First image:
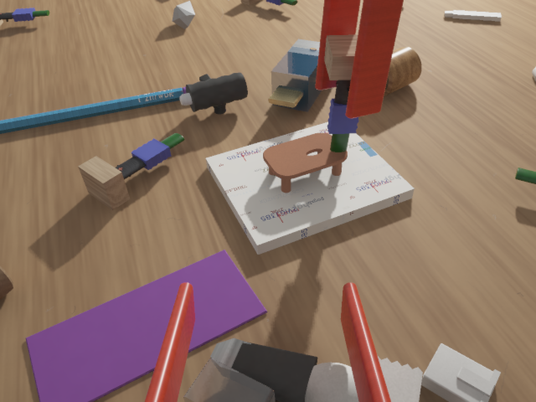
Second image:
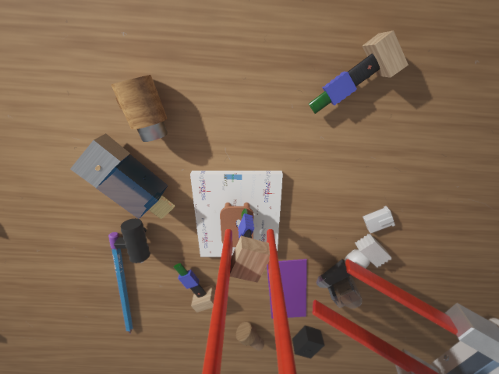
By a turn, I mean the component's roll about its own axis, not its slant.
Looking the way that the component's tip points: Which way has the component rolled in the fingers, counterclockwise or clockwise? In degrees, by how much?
Clockwise, 21°
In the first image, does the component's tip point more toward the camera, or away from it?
Away
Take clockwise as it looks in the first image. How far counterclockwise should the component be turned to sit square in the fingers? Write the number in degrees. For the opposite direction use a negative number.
21
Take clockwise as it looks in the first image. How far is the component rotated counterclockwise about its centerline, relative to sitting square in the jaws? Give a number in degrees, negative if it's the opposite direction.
-21
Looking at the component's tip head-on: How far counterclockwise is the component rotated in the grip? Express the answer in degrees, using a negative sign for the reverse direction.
21
